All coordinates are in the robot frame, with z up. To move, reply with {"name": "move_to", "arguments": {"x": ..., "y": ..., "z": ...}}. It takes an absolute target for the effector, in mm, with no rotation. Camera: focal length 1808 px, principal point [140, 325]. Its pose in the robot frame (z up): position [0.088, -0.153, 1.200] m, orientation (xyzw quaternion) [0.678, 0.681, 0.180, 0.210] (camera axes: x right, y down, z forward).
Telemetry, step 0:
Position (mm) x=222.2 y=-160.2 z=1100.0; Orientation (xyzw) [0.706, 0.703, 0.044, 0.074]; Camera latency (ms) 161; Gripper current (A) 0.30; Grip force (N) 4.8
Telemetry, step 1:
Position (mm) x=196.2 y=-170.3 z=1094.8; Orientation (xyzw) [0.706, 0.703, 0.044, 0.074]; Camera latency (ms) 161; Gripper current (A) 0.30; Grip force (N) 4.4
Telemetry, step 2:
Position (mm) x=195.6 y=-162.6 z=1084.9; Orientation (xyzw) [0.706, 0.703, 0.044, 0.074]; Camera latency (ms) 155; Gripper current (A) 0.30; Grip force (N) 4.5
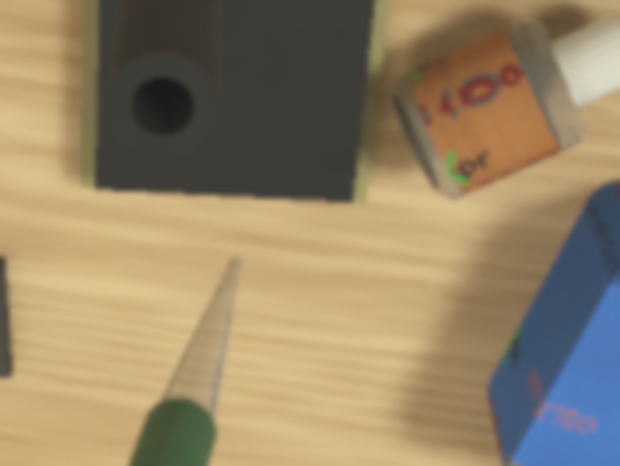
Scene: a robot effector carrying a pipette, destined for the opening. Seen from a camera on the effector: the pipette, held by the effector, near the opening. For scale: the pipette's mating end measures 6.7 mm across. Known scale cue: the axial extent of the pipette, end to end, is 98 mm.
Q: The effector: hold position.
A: {"name": "move_to", "arguments": {"x": 195.6, "y": -162.6, "z": 1084.9}}

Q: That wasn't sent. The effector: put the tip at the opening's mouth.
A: {"name": "move_to", "arguments": {"x": 179.4, "y": -172.5, "z": 1073.3}}

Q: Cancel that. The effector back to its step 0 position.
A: {"name": "move_to", "arguments": {"x": 222.2, "y": -160.2, "z": 1100.0}}
